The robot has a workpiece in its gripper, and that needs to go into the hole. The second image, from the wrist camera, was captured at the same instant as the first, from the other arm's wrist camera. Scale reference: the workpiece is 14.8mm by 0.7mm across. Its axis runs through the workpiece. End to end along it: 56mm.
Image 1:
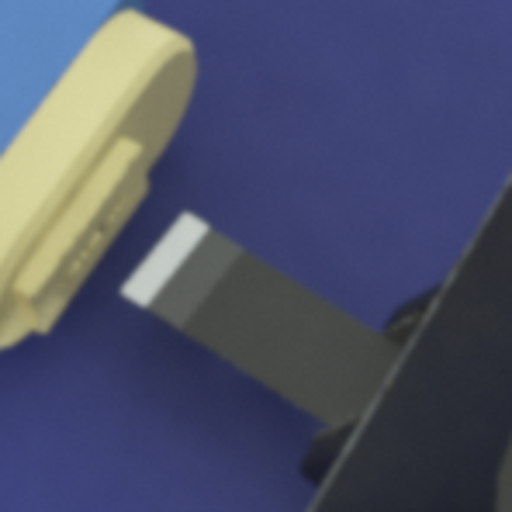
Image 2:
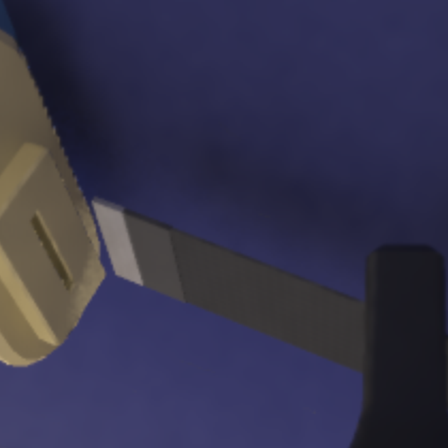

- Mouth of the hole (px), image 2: (54, 254)
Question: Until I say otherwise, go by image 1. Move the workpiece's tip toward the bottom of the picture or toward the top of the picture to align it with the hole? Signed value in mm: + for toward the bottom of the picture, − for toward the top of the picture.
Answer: +2.5
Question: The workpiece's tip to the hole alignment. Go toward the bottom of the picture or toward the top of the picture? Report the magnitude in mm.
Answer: Down, 2.5 mm
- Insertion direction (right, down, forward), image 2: [-0.92, -0.34, 0.17]
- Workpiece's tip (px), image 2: (105, 237)
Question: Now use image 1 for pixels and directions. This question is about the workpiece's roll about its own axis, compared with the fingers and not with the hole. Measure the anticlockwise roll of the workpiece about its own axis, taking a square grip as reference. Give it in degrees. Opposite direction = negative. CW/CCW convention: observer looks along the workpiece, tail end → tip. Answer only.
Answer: -1
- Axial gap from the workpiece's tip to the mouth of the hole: 7.3 mm
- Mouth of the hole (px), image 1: (93, 240)
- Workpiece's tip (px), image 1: (153, 252)
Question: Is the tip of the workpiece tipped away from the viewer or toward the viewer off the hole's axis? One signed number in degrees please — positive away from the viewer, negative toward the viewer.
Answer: +1
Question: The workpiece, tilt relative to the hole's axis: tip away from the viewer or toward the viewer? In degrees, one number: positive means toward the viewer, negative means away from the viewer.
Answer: -1
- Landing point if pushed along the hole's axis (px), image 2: (56, 220)
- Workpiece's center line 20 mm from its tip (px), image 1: (272, 327)
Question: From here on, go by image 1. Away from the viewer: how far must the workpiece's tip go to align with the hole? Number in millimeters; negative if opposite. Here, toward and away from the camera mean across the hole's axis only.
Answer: -3.7
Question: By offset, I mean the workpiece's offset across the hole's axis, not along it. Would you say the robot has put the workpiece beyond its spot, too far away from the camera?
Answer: Yes
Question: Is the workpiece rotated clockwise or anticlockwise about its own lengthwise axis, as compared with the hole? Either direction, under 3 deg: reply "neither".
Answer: neither
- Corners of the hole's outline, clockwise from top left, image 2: (37, 213), (74, 284), (70, 291), (32, 221)
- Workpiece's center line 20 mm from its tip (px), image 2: (257, 297)
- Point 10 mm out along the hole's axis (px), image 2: (121, 279)
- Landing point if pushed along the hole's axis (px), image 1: (109, 228)
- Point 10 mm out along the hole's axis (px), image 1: (154, 273)
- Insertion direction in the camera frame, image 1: [-0.86, -0.44, 0.25]
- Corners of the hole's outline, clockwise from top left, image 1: (123, 195), (124, 199), (62, 286), (61, 282)
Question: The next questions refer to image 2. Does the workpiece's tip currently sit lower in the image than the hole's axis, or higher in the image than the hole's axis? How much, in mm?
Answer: Higher, 3.9 mm
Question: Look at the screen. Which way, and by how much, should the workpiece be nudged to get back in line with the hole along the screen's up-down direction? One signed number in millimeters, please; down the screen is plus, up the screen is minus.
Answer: +3.9 mm
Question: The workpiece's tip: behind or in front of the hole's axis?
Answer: In front
